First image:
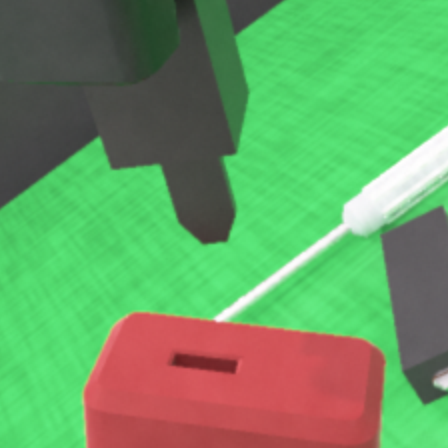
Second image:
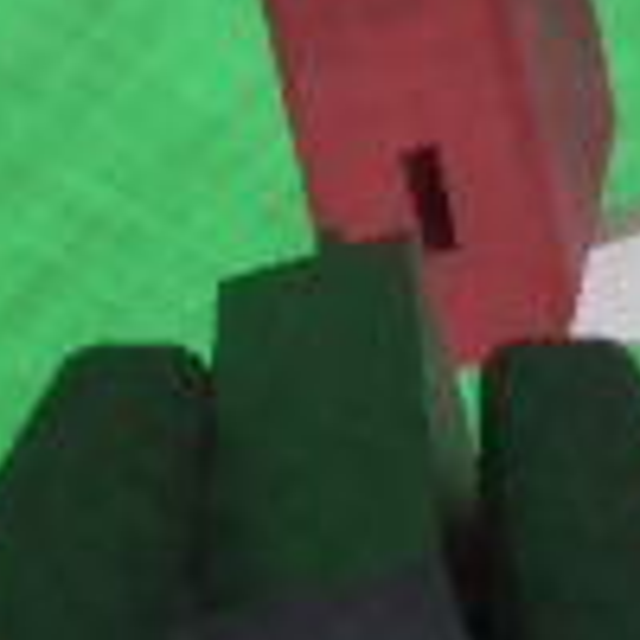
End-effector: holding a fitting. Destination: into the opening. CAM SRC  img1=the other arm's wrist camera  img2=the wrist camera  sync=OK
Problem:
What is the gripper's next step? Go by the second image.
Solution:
Tilt the fitting's tail end 9° left and 10° toward the top of the picture, pivoting on its tip. Twist it 3° clockwise, as seen from its tail end. Move the fitting 3.2 mm right. Then slide it straight in.
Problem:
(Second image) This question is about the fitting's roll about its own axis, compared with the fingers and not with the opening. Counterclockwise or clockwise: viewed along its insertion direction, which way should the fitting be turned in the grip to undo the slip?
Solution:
It should be turned clockwise in the grip.
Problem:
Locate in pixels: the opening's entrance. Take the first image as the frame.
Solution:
[204, 360]
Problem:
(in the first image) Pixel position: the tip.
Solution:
[215, 241]
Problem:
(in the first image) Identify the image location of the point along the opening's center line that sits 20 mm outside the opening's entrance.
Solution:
[201, 152]
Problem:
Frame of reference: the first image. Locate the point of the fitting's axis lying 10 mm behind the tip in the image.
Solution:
[186, 143]
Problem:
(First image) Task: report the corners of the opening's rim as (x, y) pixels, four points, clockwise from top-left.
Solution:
[175, 350], [239, 358], [235, 371], [170, 363]
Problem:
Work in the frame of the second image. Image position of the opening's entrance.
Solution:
[430, 200]
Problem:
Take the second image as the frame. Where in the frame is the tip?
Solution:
[341, 249]
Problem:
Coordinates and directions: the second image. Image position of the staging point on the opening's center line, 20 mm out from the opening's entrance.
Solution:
[380, 297]
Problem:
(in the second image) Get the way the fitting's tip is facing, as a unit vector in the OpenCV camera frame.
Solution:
[-0.01, -0.29, 0.96]
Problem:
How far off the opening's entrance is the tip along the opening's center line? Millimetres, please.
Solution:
9.8 mm
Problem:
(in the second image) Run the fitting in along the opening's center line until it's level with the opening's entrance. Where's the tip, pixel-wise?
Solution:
[368, 205]
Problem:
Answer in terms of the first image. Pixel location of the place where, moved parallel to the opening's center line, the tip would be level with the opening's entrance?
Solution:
[216, 337]
